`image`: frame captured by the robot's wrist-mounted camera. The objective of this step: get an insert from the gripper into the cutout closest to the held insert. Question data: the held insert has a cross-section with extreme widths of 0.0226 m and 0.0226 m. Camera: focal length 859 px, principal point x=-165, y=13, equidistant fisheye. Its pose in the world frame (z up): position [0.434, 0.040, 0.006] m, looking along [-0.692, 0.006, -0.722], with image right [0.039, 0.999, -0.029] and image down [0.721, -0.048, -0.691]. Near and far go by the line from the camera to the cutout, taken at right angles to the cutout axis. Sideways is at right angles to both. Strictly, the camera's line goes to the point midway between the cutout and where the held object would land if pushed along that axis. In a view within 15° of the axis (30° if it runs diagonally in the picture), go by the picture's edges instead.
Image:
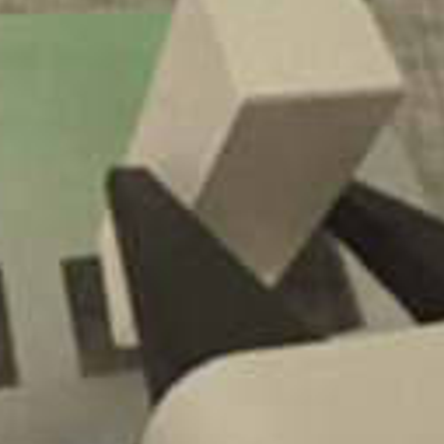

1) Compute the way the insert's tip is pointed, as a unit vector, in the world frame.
[0.00, 0.04, -1.00]

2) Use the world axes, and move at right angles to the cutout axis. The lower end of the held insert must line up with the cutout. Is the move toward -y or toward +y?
-y

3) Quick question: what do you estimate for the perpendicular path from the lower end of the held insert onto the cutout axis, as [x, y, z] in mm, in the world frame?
[-0.4, -3.2, 0.0]

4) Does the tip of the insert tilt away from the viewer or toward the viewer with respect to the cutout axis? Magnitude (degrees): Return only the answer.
away, 2 deg

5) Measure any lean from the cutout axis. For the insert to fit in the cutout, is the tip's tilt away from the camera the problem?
Yes

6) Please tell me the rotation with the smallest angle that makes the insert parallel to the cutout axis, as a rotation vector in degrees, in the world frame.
[-2, 0, 0]

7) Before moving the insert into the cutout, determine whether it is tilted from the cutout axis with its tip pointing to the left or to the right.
right

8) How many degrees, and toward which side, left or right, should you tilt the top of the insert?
2 degrees, right

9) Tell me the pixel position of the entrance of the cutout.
x=133, y=309

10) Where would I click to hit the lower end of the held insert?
x=164, y=285

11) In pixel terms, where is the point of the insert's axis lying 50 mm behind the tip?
x=250, y=126

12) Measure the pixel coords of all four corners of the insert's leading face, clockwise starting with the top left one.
x=100, y=239, x=206, y=230, x=229, y=331, x=117, y=344

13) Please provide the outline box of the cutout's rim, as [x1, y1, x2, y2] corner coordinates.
[59, 245, 209, 379]

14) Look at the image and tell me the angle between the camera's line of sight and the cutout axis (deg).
29 deg

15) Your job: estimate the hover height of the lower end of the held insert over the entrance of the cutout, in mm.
10 mm

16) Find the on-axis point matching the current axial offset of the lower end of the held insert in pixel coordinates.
x=148, y=286

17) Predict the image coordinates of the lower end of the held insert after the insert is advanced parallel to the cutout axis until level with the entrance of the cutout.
x=149, y=309
